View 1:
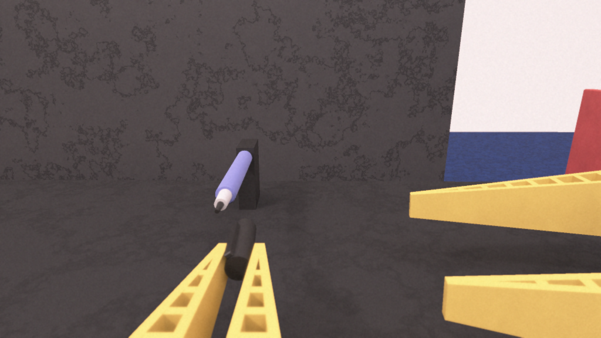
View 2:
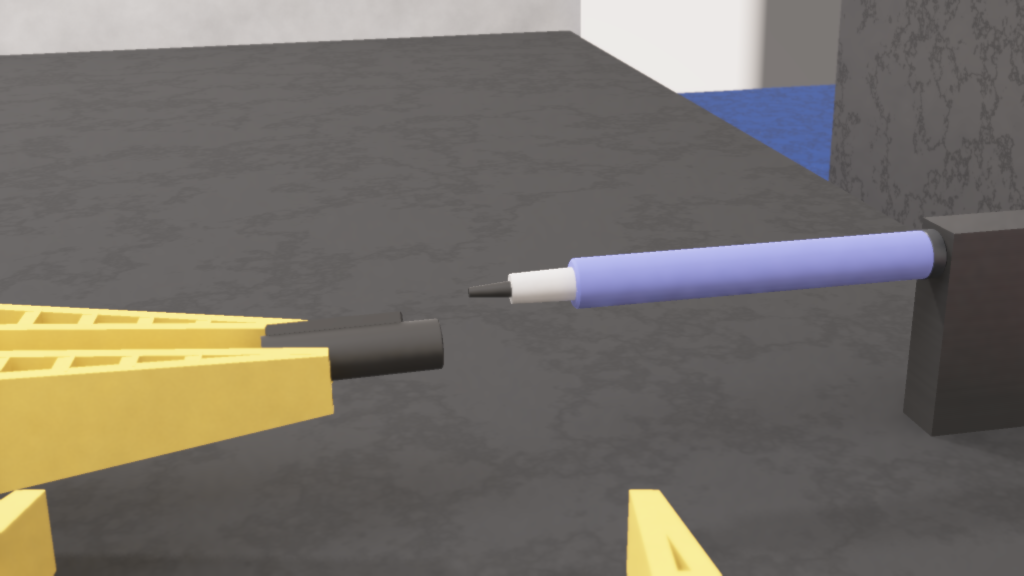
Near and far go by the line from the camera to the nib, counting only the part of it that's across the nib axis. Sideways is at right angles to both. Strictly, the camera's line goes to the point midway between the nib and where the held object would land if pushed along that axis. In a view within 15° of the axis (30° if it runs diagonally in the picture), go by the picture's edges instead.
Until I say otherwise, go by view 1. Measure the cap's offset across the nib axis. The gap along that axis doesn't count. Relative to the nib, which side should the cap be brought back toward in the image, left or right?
Left
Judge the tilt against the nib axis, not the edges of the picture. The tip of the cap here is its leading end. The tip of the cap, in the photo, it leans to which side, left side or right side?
left
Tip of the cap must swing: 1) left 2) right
2
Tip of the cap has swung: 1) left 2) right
1
